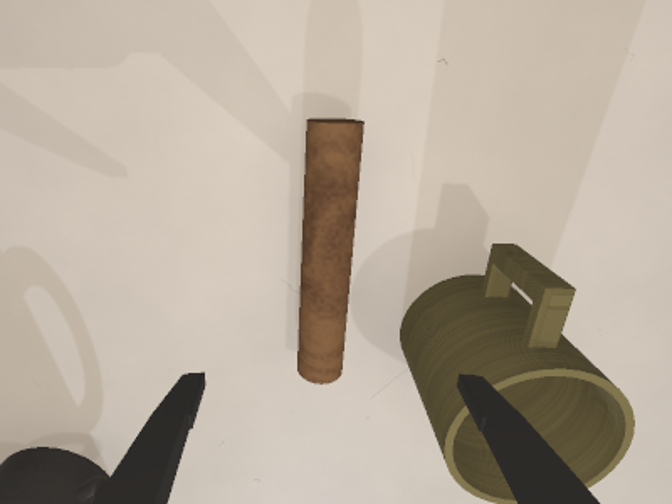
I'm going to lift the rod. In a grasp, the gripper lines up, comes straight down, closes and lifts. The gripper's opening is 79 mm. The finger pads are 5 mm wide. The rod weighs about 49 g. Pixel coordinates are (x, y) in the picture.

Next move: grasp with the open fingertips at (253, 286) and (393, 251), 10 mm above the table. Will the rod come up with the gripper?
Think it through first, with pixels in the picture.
Way in: clear.
The fingers overlap it by 16 mm from their tips.
Width at the pads: 29 mm
Once gripped, the pads press on it about 15° from head-on.
Weight: about 49 g
Center of mass: (326, 259), 7 mm horizontally from the middle of where it's gripped
The pads can hold that.
Answer: Yes
